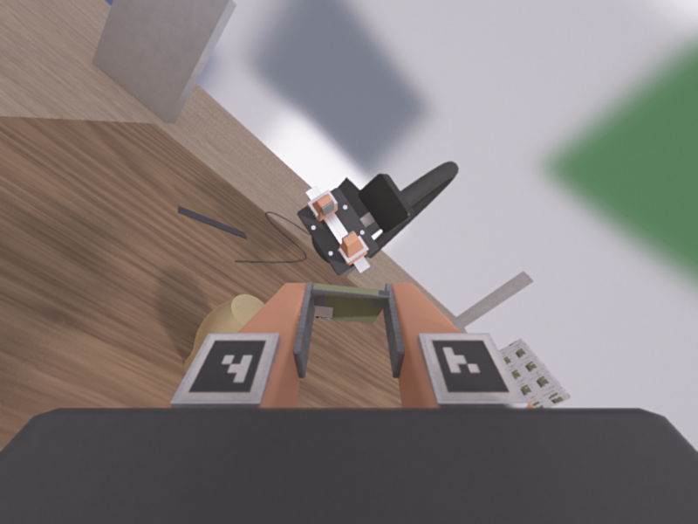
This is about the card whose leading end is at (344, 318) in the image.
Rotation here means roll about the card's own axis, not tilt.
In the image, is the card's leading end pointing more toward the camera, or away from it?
away
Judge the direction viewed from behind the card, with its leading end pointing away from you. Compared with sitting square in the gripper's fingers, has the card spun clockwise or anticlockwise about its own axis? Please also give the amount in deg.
4 deg clockwise
